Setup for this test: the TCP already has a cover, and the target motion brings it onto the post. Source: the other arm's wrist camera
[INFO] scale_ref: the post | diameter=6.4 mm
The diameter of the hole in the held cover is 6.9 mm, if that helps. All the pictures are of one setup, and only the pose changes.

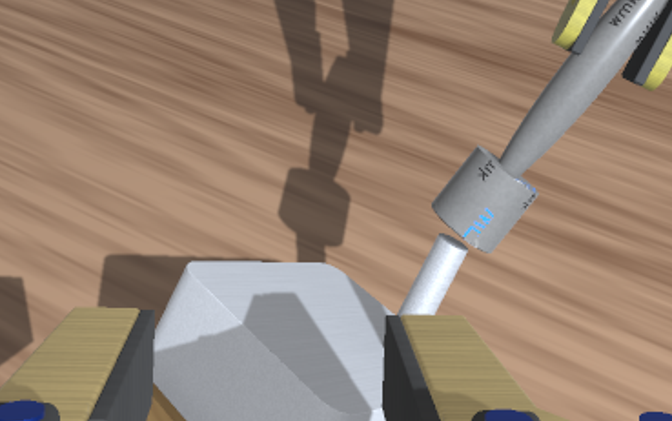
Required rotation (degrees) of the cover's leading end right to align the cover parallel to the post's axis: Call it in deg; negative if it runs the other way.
11
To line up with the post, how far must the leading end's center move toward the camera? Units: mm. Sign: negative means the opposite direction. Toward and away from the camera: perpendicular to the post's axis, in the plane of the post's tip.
0.1
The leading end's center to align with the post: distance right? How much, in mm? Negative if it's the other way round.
0.0
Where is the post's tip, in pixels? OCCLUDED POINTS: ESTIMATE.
(453, 241)
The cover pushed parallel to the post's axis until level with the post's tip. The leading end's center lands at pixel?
(453, 241)

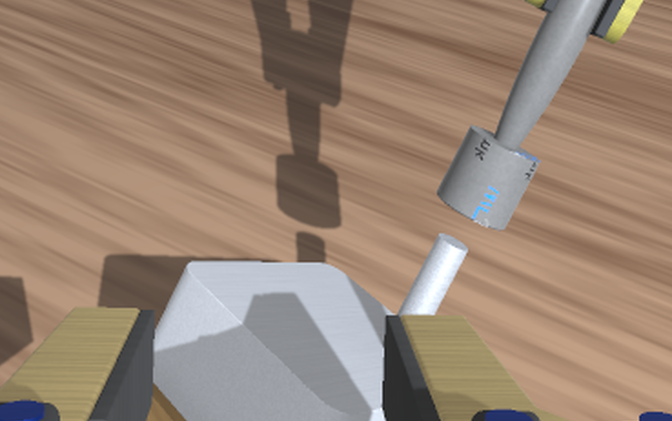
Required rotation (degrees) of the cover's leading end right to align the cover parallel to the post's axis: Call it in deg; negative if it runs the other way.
0
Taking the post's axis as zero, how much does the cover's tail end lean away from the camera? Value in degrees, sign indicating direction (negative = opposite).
0
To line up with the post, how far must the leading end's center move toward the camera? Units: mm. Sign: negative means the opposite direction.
0.0
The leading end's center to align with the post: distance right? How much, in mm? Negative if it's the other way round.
0.0
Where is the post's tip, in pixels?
(453, 241)
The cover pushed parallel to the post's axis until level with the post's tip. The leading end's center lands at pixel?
(453, 241)

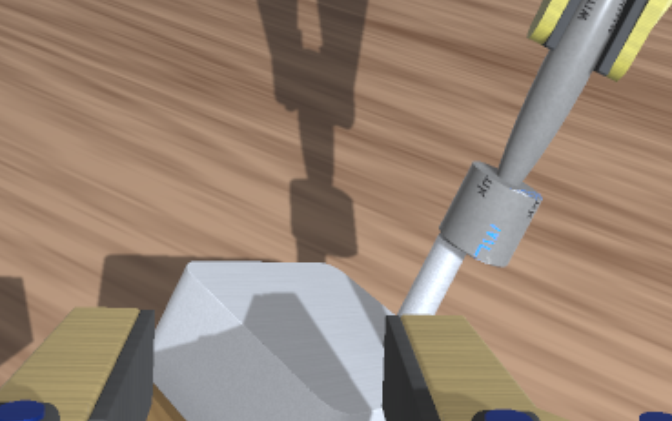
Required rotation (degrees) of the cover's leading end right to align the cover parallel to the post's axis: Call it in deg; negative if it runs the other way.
0
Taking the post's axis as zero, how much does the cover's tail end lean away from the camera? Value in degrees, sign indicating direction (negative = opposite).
-1
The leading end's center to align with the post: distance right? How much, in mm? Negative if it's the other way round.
-3.6
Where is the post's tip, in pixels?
(453, 241)
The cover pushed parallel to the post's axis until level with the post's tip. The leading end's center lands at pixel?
(470, 251)

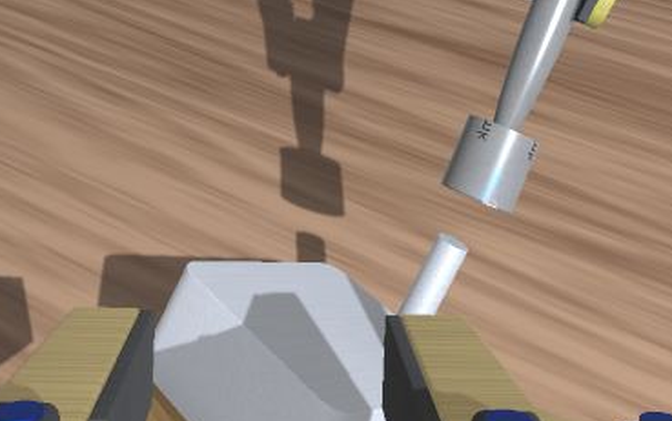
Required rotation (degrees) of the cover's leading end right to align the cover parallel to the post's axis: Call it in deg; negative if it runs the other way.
-5
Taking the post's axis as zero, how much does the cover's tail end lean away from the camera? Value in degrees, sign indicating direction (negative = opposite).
10
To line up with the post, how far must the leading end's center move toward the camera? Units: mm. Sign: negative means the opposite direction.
2.1
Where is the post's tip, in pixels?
(453, 241)
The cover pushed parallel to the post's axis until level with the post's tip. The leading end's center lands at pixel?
(454, 239)

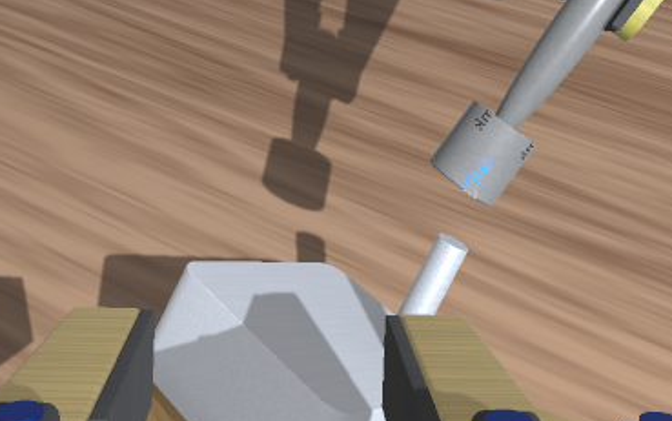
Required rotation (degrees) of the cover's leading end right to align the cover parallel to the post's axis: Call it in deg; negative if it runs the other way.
9
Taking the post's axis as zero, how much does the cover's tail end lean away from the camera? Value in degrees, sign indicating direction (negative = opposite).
5
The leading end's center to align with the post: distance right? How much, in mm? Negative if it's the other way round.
4.1
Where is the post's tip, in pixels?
(453, 241)
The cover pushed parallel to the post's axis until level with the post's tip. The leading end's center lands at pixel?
(434, 231)

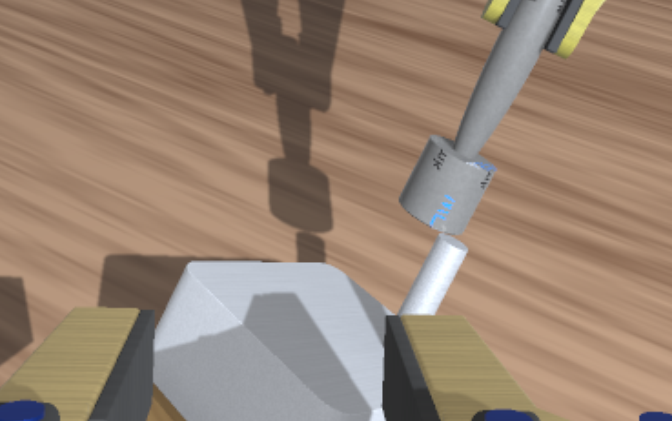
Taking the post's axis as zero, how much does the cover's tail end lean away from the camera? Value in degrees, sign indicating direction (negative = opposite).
-3
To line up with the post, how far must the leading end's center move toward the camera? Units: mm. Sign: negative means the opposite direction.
7.8
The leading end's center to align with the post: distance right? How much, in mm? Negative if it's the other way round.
6.4
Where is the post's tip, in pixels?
(453, 241)
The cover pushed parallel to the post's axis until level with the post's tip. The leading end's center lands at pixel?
(429, 218)
